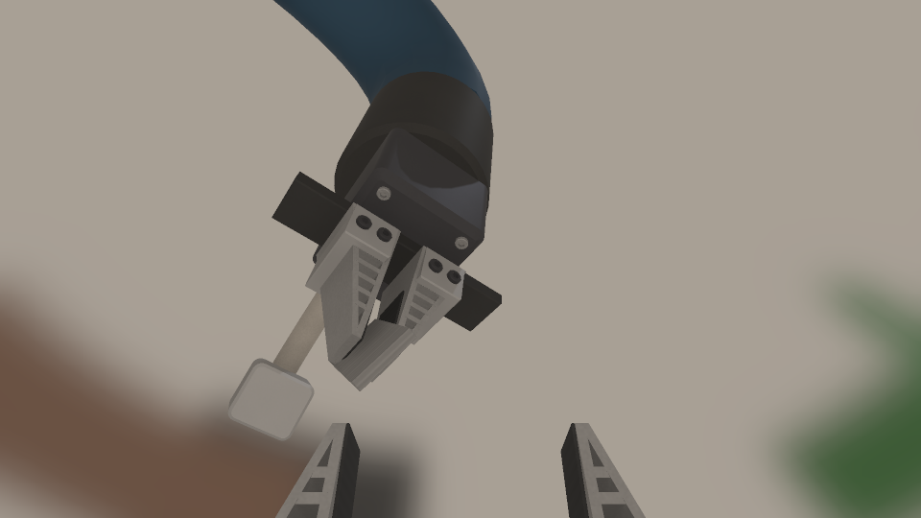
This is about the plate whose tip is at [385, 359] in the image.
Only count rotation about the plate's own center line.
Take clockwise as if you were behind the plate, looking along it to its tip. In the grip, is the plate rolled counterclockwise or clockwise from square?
Counterclockwise
